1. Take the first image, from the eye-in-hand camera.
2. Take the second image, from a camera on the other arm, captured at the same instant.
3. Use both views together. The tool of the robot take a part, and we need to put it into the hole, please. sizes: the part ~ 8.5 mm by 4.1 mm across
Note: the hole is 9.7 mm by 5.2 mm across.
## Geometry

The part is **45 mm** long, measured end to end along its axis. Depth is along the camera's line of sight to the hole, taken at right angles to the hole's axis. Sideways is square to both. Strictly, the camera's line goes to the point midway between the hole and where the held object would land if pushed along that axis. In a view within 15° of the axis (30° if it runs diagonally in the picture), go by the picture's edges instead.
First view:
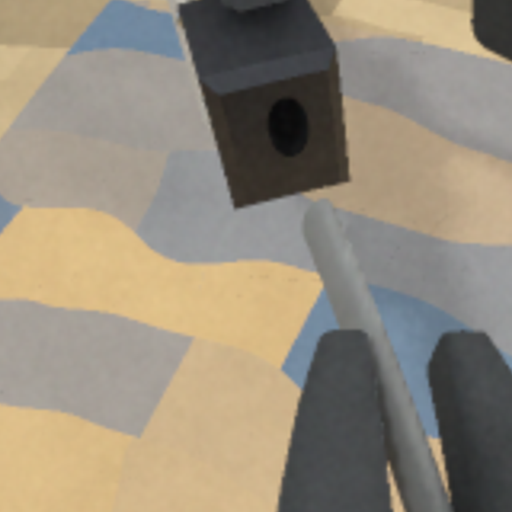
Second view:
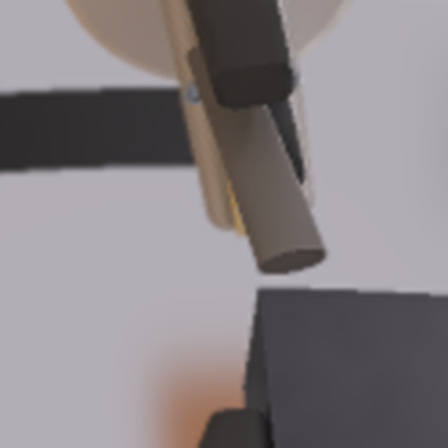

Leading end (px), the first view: (317, 219)
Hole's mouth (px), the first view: (288, 127)
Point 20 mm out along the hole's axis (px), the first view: (332, 239)
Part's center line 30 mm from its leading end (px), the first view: (403, 440)
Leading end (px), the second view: (293, 262)
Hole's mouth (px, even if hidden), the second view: (369, 326)
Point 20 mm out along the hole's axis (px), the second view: (343, 209)
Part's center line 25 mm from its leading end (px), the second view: (243, 129)
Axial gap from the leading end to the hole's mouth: 0.0094 m
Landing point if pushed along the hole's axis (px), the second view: (302, 322)
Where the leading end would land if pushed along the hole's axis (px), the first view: (299, 171)
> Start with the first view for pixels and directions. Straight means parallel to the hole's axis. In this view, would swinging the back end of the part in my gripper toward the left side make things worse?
No
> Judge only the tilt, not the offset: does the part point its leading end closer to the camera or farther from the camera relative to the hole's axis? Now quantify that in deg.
Closer, 10°
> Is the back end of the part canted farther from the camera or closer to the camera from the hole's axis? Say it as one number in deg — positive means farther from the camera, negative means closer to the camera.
10
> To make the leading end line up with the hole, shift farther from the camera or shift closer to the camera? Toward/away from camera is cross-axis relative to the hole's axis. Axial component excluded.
Closer
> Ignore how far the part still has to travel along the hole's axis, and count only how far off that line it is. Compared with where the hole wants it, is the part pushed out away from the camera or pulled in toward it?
Pushed out
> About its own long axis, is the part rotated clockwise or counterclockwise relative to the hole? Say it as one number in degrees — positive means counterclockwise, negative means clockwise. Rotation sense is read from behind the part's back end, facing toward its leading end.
-11
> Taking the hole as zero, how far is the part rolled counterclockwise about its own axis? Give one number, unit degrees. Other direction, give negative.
-11
